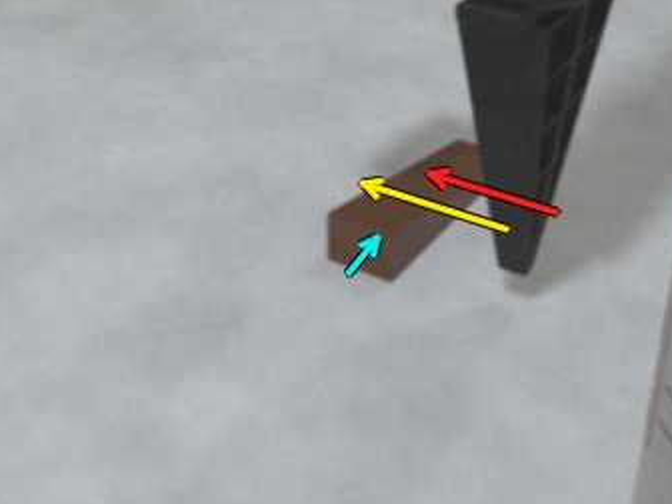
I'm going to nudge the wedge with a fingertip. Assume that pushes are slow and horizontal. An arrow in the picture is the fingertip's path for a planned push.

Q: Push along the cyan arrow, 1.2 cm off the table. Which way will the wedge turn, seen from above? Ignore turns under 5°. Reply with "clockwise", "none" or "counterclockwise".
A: none

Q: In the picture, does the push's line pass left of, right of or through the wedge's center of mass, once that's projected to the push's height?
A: Through it

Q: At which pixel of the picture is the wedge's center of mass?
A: (412, 206)

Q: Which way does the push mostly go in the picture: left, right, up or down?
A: up
